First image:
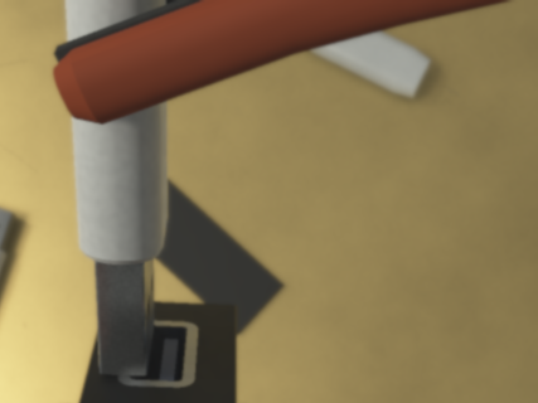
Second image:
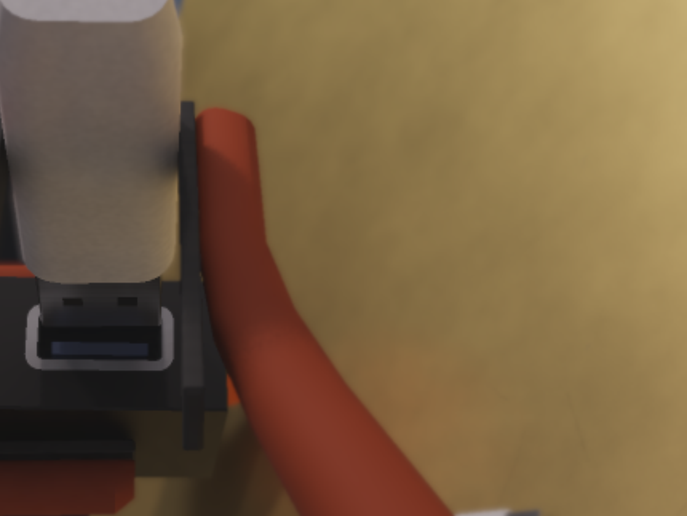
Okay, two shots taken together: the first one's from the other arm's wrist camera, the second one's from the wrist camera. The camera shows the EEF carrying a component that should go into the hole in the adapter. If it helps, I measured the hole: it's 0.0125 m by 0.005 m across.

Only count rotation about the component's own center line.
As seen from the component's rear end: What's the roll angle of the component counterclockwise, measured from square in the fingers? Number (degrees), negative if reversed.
0
